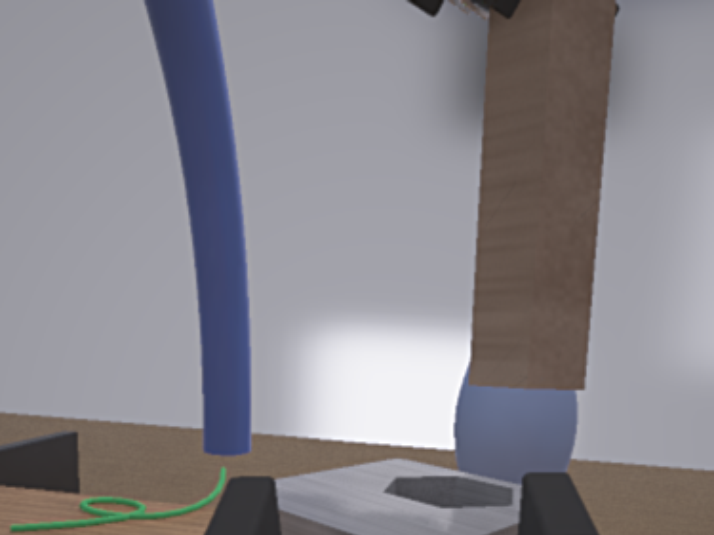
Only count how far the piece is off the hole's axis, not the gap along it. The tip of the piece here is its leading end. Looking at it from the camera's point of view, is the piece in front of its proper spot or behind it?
behind
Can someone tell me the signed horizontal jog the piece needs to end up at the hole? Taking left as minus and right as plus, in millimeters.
-17.8 mm
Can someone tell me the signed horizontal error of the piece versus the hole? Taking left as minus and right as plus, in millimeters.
+17.8 mm
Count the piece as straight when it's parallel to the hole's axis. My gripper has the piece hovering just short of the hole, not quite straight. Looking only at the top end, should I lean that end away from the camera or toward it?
Toward the camera.
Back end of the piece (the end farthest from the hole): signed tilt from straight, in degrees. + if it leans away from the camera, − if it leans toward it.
3°
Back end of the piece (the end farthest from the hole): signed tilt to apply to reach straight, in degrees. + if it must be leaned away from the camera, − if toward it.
-3°
